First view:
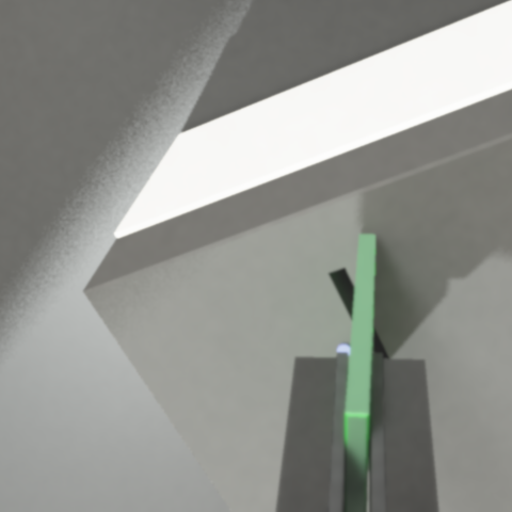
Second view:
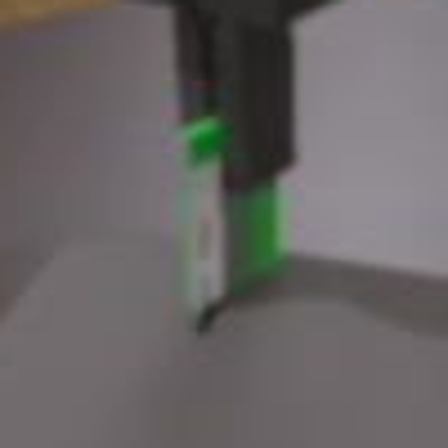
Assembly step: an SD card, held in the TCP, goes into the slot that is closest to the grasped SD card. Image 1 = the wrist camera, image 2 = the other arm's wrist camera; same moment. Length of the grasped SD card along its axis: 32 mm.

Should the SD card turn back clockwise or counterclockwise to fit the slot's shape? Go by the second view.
counterclockwise
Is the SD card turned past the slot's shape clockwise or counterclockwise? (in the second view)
clockwise
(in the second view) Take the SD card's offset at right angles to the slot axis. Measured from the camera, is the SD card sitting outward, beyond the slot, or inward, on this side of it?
Outward
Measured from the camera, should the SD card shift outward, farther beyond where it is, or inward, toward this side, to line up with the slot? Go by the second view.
Inward
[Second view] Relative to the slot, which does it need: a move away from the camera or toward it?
toward
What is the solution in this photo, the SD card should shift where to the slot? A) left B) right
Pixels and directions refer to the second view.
A
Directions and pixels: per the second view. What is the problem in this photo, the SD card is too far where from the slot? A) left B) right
B
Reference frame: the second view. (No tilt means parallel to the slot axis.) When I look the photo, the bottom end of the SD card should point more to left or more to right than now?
left
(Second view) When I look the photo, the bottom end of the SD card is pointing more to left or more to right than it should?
right
